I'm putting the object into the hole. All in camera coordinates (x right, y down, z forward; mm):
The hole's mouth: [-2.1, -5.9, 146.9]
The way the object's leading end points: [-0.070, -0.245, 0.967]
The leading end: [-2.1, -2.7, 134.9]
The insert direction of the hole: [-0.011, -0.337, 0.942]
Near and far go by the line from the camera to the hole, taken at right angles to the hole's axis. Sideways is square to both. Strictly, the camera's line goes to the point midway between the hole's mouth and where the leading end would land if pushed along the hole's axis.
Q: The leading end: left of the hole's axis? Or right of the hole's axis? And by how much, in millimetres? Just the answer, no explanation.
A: Left, 0.1 mm

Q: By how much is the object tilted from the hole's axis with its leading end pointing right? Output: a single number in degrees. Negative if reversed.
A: -3

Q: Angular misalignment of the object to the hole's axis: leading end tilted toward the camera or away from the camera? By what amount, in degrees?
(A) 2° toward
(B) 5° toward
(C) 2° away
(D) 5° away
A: D

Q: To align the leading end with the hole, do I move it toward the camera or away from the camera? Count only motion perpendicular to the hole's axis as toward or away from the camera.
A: Away
